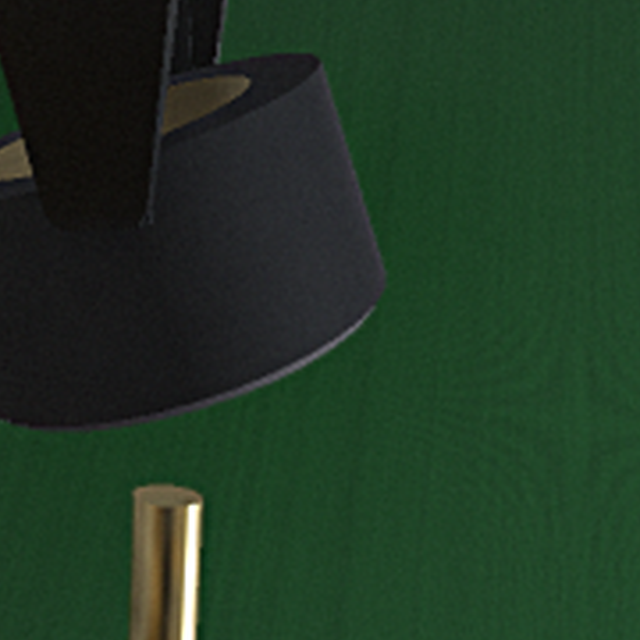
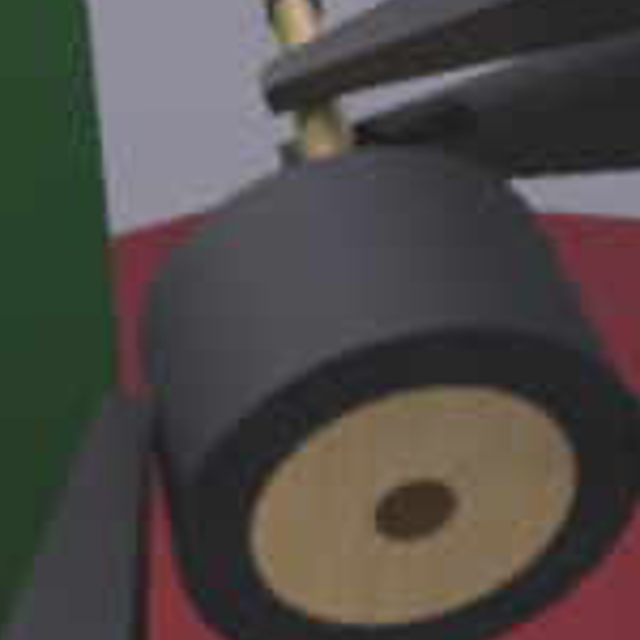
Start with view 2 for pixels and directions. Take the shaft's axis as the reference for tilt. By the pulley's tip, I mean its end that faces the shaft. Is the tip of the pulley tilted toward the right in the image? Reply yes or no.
no
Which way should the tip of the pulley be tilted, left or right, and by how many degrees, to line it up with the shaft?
Right, 5 degrees
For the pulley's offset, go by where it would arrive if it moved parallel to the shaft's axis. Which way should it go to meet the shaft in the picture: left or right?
Right
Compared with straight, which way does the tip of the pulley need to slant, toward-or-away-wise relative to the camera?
Away from the camera
